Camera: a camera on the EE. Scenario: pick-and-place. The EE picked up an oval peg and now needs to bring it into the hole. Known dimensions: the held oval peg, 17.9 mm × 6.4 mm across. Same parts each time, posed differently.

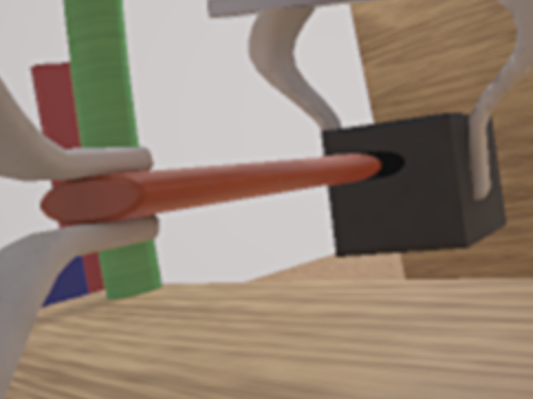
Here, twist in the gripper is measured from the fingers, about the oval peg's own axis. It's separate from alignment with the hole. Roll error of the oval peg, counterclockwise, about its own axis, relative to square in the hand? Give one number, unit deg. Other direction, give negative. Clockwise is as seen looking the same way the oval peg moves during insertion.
0.0
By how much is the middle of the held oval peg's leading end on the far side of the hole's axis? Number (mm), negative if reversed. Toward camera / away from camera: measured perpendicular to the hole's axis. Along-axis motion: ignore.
0
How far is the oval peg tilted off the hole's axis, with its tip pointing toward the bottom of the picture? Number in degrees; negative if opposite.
0.0
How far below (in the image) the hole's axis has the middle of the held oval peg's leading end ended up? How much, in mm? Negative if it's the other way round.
0
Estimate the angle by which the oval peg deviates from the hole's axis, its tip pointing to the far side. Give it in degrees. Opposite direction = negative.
0.0

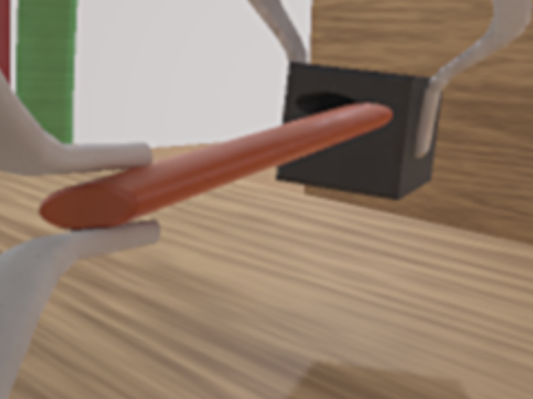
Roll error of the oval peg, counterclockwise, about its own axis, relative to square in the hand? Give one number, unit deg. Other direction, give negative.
-0.8
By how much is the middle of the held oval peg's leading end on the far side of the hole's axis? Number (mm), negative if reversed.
-15
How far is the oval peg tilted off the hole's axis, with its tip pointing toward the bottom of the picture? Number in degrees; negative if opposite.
-5.6
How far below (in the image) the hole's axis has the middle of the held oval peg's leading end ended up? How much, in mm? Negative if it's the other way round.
4
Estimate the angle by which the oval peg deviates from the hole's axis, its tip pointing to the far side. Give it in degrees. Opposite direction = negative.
-9.3

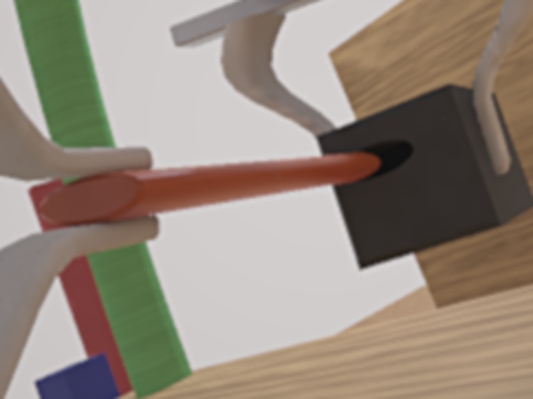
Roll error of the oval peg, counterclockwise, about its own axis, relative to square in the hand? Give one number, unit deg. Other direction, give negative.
4.7
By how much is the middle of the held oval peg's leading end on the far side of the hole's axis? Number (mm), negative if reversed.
8
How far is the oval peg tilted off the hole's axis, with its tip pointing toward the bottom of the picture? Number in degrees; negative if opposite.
0.0
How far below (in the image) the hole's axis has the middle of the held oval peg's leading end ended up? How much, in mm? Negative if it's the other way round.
1
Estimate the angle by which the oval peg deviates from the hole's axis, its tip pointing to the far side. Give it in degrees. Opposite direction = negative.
0.0

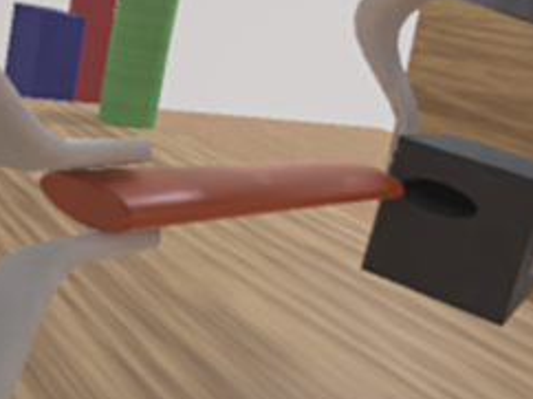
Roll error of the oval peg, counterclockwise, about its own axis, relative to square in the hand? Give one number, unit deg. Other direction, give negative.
-23.6
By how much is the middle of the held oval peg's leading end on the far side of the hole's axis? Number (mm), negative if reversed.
14
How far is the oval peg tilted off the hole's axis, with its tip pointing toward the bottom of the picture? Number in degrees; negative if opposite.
2.5
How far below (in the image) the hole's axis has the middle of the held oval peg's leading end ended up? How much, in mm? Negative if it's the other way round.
-7
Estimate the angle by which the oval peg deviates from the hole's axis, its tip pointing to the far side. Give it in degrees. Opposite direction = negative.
-4.2

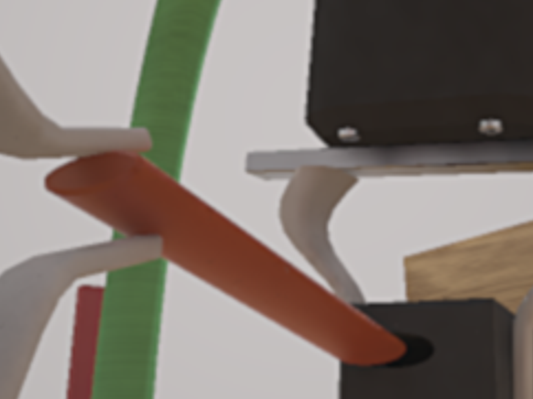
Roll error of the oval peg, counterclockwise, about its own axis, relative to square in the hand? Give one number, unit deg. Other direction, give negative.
1.3
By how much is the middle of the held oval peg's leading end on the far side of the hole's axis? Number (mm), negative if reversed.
5
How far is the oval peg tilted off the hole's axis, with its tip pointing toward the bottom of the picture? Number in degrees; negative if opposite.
6.4
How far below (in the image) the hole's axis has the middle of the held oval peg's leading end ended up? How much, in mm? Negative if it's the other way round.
2
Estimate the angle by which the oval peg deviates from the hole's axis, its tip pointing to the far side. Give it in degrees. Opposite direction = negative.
-4.3

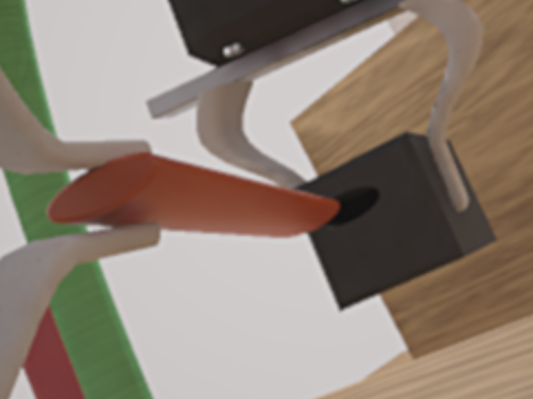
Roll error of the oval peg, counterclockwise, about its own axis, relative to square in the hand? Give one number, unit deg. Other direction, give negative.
17.5
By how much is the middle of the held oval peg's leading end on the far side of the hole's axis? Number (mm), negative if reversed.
6
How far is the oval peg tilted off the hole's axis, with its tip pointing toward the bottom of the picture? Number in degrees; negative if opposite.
5.1
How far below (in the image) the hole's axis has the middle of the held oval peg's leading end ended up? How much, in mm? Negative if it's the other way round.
2
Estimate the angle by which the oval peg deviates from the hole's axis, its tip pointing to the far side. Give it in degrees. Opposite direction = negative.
5.8

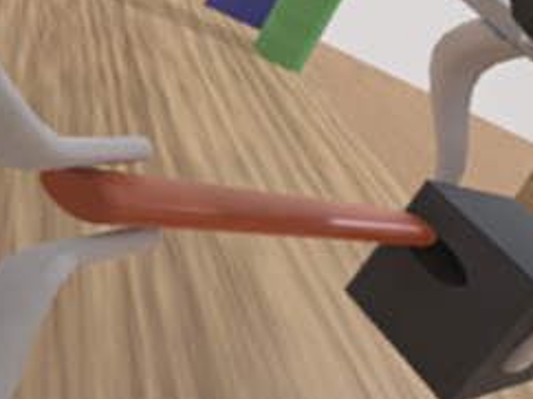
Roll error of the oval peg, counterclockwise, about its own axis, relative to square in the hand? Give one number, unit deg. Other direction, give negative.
-21.9
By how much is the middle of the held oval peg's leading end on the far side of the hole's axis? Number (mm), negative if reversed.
8
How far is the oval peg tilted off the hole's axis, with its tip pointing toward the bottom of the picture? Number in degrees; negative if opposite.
0.0
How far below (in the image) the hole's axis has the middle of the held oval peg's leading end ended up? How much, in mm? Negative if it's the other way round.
-6
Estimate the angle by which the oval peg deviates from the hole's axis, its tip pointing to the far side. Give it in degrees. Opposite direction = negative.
0.0
